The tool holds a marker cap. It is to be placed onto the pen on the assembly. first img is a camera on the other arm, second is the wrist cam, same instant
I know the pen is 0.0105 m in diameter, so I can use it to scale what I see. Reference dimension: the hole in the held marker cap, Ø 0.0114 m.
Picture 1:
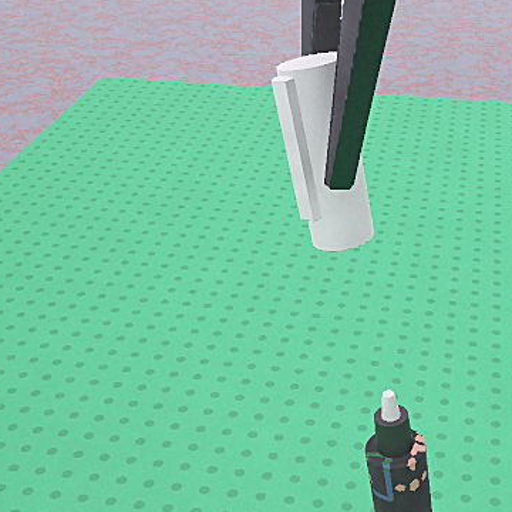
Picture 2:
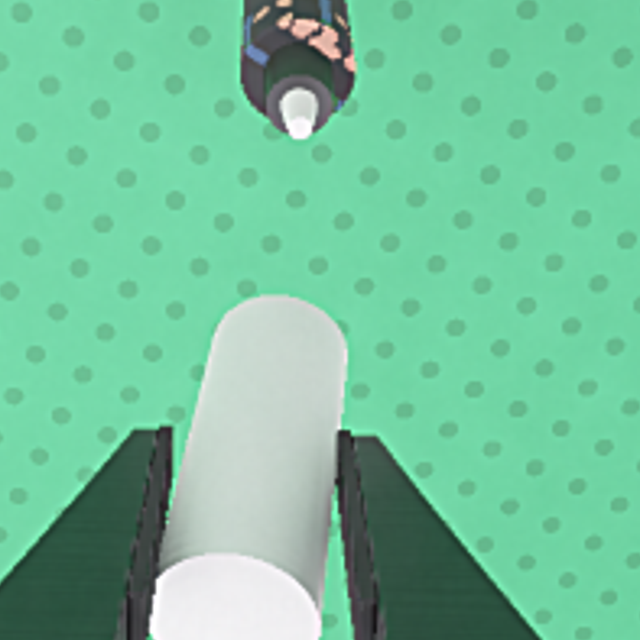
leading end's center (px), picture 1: (343, 238)
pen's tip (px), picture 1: (388, 393)
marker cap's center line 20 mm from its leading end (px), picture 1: (327, 154)
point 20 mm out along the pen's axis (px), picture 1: (380, 331)
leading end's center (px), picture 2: (279, 350)
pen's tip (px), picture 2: (300, 128)
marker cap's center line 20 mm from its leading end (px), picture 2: (258, 470)
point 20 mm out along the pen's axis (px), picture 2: (303, 197)
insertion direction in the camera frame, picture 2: [0.05, -0.44, 0.90]
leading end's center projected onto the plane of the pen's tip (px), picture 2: (278, 161)
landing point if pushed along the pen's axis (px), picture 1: (366, 393)
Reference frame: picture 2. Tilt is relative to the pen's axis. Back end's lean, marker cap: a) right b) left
b
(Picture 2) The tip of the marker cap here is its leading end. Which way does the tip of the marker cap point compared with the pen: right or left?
Right
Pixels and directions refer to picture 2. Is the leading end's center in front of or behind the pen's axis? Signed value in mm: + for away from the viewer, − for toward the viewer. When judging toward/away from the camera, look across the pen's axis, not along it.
+4.9
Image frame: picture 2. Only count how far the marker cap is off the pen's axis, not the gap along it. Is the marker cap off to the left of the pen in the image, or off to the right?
It's off to the left.
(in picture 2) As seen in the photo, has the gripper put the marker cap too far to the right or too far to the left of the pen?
It has put it too far to the left.
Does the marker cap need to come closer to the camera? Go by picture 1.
Yes.
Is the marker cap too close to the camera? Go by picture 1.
No.
